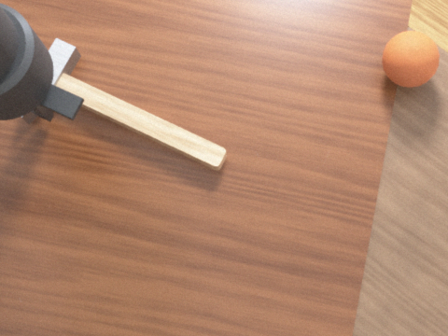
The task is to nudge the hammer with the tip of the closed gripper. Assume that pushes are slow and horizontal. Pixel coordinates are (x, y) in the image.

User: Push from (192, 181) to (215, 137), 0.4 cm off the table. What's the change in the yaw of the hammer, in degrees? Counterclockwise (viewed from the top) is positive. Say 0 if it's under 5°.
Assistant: 11
